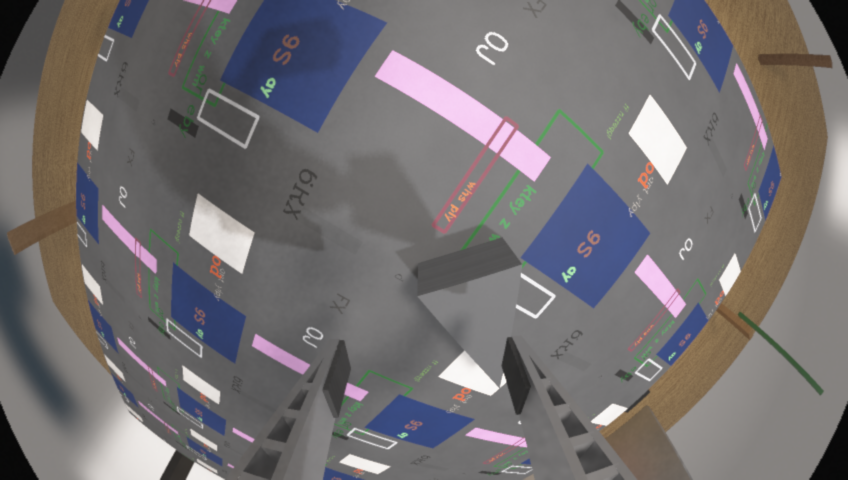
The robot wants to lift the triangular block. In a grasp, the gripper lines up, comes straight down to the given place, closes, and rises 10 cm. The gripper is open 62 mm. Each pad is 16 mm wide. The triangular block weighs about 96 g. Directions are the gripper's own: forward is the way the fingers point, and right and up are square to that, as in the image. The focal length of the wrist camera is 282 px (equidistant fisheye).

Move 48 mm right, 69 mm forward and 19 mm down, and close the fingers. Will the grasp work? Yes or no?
No

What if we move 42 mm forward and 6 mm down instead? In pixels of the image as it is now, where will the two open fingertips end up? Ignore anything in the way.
(366, 308) and (483, 306)

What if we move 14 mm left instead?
(314, 352) and (468, 354)

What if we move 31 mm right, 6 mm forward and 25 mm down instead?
(426, 383) and (552, 371)

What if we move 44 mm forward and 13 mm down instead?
(368, 316) and (481, 314)
